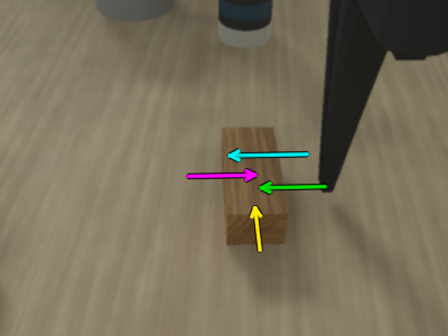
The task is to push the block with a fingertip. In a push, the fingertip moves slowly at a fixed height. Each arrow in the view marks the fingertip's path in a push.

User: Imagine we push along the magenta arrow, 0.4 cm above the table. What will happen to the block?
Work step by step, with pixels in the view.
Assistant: The push goes from (188, 176) to (254, 175).
In the view, it goes mostly right.
The center of mass is at (251, 182). Projected to the push's height, it's at (250, 192).
The push's line passes above the center of mass.
Pushing right, above the center of mass, turns it clockwise.
Answer: It slides, and turns clockwise by about 30° (seen from above).
